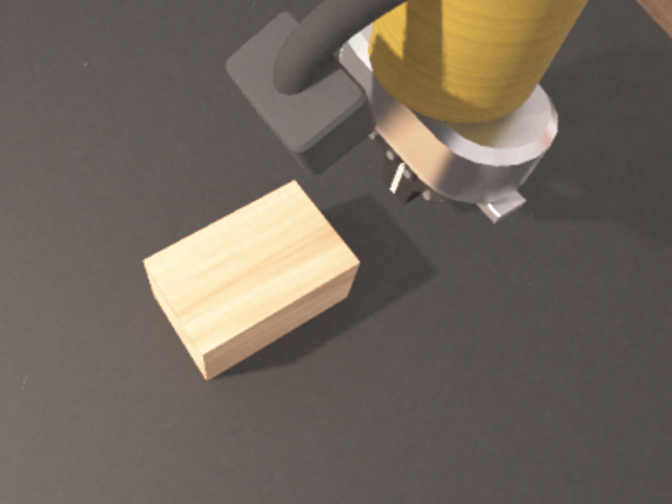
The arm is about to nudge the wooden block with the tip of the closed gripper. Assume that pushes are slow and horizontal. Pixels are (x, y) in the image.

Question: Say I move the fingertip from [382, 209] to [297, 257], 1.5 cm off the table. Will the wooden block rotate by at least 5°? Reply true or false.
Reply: false
